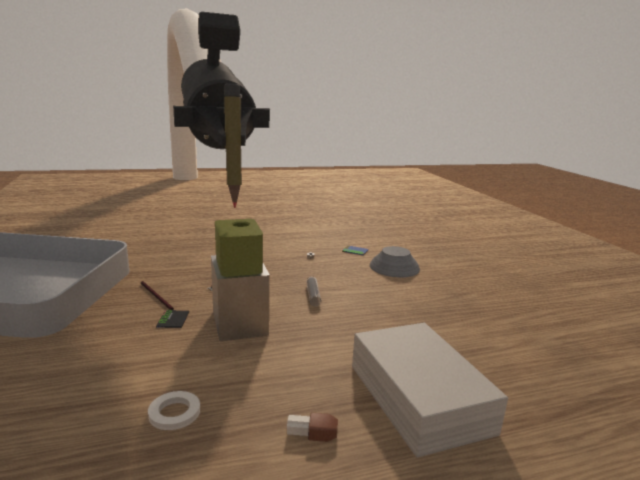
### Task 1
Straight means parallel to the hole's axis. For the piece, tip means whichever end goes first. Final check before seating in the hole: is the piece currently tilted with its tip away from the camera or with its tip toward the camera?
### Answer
It is tilted with its tip 9° toward the camera.
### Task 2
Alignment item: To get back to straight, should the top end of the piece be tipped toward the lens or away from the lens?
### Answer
The top end should be tipped 9° toward the lens.
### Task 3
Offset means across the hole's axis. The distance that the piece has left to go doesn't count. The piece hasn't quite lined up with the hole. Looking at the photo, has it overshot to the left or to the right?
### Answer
It has overshot to the left.
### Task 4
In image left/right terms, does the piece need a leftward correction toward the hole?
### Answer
No
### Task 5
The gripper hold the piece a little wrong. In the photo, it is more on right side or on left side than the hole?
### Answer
Left side
